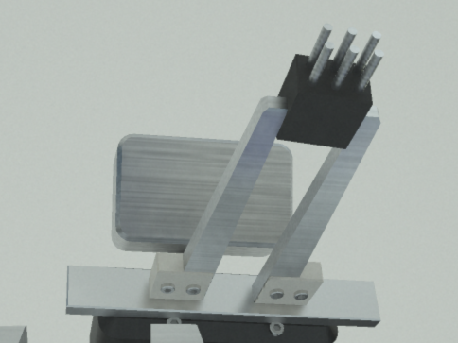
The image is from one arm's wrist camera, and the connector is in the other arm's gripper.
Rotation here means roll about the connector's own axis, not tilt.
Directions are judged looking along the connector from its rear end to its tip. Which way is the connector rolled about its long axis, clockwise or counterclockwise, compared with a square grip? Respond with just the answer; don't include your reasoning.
Counterclockwise

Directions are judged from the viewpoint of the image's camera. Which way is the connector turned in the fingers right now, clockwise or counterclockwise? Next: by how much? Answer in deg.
Clockwise, 4 deg

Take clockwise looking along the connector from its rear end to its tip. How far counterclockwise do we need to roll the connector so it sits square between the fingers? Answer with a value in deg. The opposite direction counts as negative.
-4
